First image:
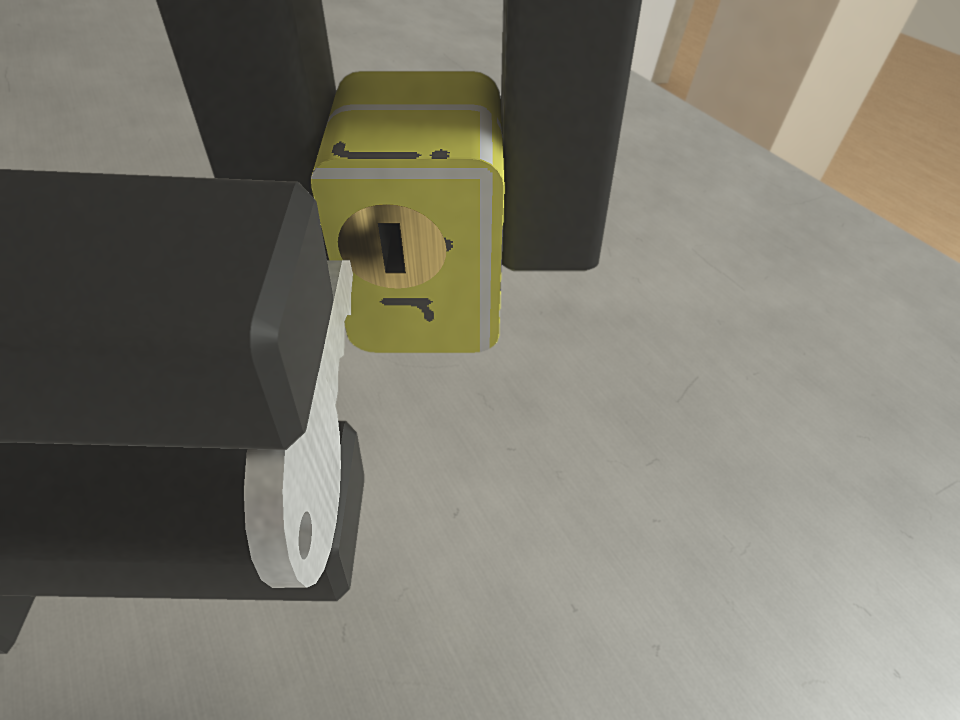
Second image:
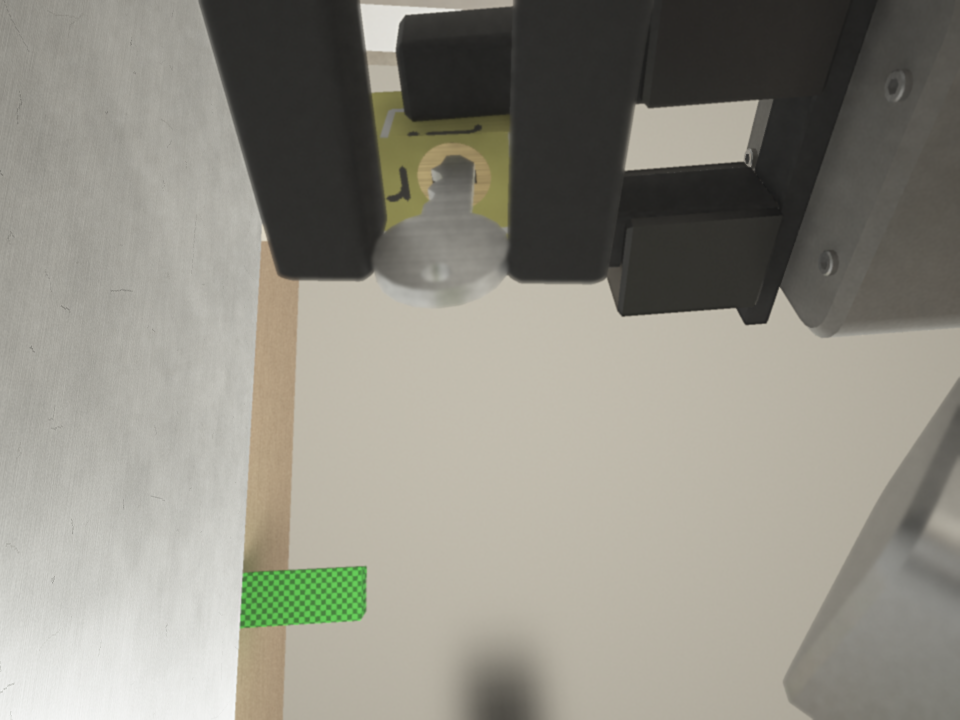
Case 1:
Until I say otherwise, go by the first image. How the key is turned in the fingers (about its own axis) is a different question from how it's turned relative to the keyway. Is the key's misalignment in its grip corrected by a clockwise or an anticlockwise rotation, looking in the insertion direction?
Clockwise
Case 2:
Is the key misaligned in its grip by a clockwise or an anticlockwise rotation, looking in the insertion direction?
Anticlockwise
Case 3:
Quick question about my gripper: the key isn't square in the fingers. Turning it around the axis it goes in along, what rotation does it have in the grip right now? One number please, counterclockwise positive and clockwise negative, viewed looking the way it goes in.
4°
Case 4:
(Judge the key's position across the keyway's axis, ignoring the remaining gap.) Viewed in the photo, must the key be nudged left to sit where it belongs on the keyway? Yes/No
No
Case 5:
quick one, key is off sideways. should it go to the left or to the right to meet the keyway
to the right
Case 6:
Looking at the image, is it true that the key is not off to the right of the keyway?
Yes
